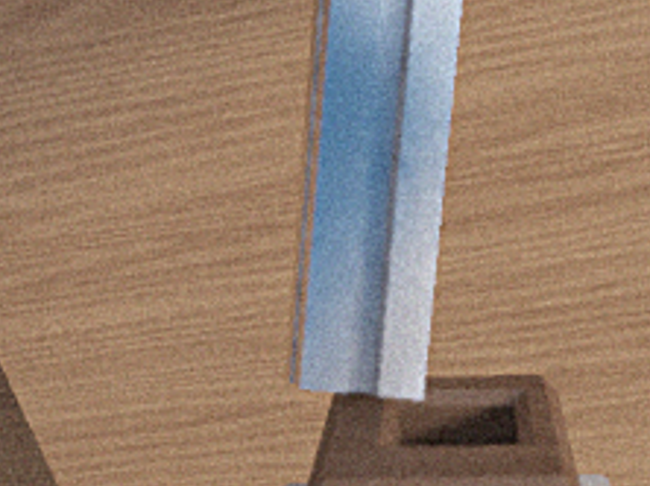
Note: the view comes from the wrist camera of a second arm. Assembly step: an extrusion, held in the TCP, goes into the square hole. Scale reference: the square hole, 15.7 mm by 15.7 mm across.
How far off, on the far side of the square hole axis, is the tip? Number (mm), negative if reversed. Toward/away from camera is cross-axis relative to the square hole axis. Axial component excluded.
1.2
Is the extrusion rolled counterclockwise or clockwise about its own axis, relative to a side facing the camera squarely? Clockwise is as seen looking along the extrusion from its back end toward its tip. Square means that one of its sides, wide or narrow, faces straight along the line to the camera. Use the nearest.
counterclockwise
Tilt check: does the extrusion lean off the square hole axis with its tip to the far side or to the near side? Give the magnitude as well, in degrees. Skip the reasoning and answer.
near side, 18°
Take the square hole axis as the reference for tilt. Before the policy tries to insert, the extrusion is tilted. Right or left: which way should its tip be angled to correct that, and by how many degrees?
Right, 8 degrees
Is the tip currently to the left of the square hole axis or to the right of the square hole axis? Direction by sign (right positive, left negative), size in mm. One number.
-13.2
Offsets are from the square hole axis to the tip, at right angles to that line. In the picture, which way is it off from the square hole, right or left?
left
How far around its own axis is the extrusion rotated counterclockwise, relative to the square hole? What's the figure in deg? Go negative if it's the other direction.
15
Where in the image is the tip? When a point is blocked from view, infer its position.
[351, 390]
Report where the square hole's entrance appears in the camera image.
[456, 416]
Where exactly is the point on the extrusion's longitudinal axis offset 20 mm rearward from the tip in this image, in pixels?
[365, 228]
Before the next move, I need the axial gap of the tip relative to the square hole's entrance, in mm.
3.5 mm
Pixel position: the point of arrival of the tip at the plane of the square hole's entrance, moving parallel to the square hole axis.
[352, 416]
